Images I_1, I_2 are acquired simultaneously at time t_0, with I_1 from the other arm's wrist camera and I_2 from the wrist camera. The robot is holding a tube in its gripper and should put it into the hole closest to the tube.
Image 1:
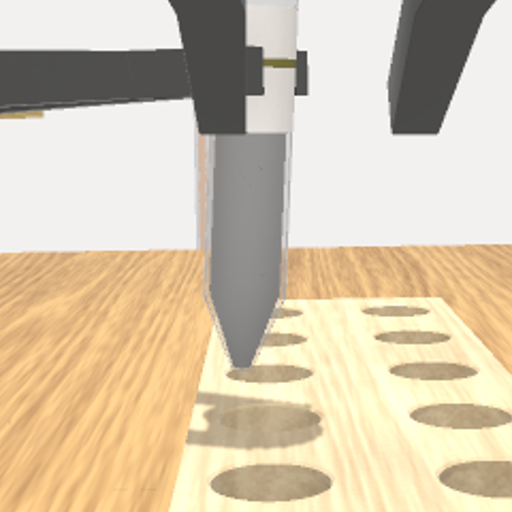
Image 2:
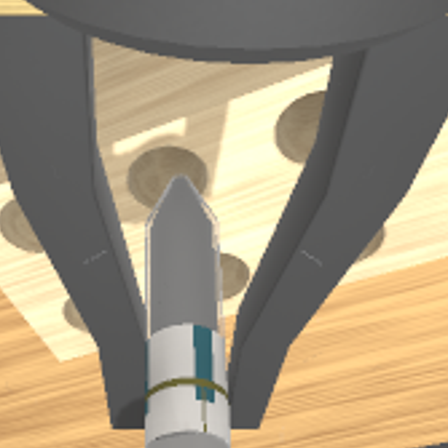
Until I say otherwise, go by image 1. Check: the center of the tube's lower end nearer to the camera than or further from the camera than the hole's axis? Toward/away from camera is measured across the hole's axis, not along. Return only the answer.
further

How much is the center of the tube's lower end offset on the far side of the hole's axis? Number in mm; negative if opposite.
5.6

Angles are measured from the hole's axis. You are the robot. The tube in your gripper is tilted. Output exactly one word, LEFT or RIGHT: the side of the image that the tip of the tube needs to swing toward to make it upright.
RIGHT

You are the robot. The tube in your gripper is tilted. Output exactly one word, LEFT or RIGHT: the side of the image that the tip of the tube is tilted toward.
LEFT

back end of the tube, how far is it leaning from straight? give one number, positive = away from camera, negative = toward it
-2°

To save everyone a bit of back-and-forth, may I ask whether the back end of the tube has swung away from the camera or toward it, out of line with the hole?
Toward

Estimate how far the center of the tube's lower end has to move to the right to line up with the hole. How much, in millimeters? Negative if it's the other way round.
6.0

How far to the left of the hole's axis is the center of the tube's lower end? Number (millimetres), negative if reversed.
6.0
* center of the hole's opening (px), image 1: (270, 416)
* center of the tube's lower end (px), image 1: (241, 369)
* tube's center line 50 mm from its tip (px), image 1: (250, 142)
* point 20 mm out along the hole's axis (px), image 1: (268, 324)
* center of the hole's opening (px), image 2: (167, 181)
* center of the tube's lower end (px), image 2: (180, 180)
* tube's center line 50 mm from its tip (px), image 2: (184, 339)
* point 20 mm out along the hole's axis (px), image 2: (169, 233)
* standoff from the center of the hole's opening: 9.1 mm
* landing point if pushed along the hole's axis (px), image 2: (179, 157)
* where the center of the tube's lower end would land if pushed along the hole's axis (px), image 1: (242, 410)
